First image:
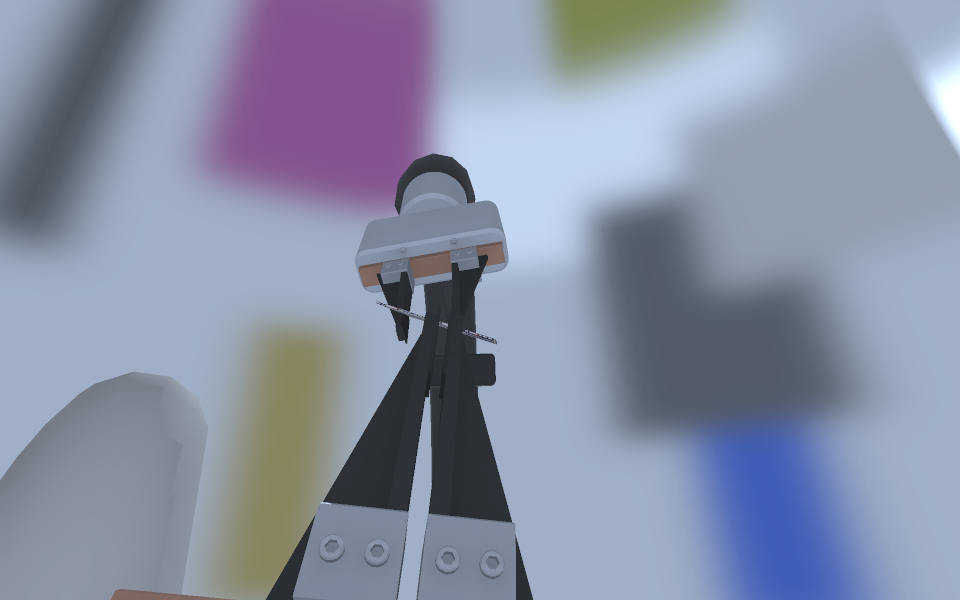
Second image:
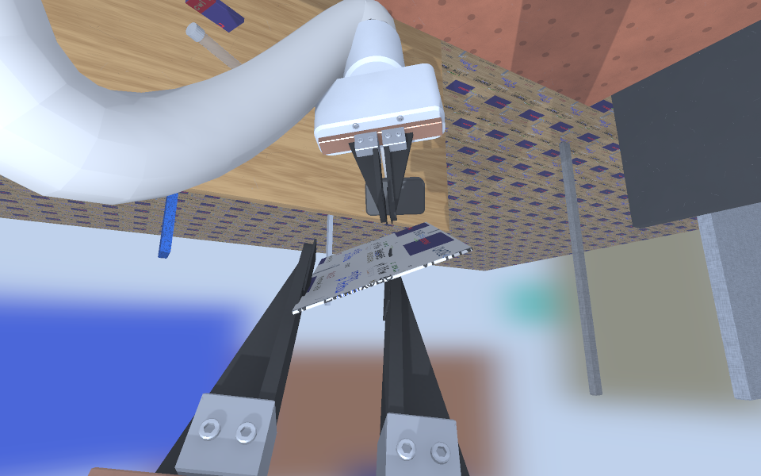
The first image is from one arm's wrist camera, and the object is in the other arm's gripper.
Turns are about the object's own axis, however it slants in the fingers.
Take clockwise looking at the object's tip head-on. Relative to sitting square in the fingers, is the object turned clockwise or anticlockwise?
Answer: Clockwise
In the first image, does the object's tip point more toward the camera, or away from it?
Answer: Toward
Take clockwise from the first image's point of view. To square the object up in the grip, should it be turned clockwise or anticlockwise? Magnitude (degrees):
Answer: Anticlockwise, 27°
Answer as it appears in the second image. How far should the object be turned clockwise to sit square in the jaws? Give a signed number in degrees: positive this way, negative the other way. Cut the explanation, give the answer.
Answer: +27
